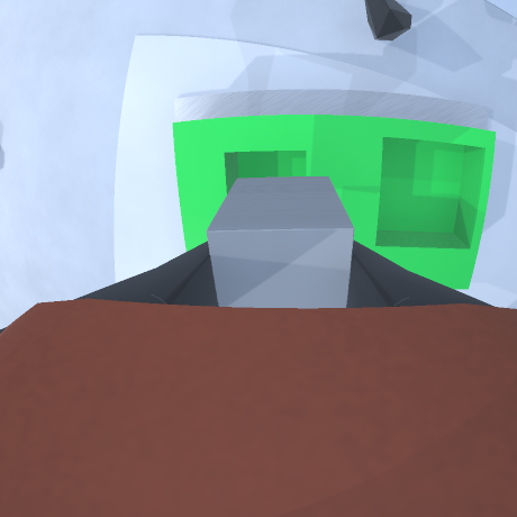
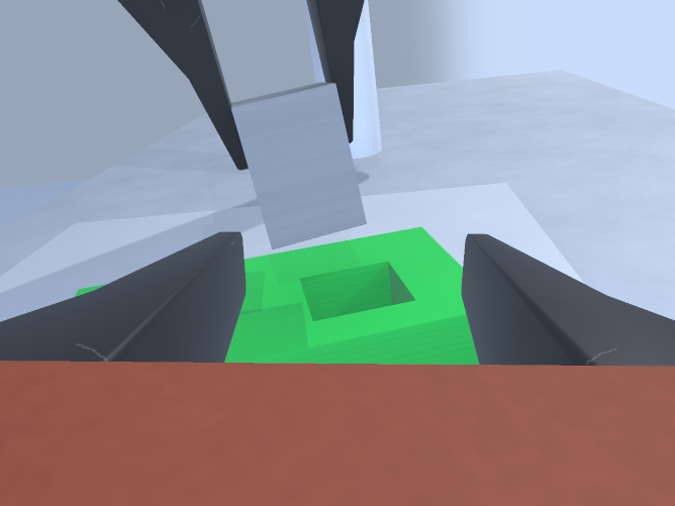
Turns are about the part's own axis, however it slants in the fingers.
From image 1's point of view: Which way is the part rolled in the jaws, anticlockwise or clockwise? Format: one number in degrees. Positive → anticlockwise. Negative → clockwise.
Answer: 2
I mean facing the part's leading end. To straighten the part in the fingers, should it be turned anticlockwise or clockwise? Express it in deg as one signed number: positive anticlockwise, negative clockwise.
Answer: 2
